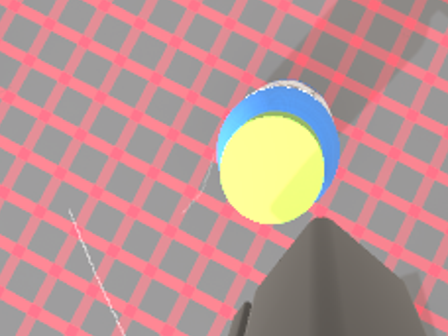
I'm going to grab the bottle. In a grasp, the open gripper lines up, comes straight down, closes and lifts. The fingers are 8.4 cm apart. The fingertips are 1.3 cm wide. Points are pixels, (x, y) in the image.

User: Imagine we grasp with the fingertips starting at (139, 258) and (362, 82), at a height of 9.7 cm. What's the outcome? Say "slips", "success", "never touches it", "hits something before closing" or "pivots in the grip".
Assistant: success
